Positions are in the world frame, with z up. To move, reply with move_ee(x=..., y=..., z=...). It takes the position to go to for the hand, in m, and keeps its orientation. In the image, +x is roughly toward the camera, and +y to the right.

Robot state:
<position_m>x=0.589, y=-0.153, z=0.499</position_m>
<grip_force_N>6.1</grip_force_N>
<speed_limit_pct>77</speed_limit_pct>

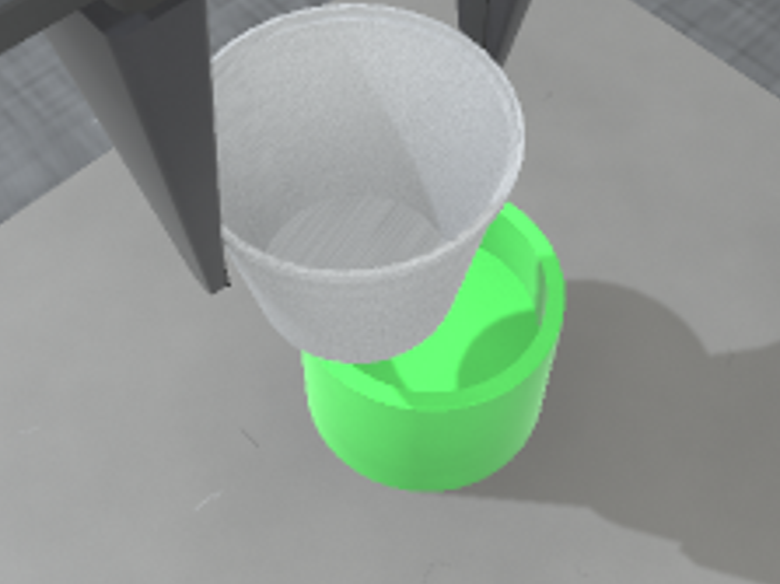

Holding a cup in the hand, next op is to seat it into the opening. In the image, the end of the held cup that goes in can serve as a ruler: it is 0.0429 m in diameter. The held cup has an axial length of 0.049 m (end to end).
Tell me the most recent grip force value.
6.1 N
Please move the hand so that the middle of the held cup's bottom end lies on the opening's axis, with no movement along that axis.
move_ee(x=0.577, y=-0.135, z=0.499)
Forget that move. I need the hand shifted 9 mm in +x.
move_ee(x=0.598, y=-0.153, z=0.499)
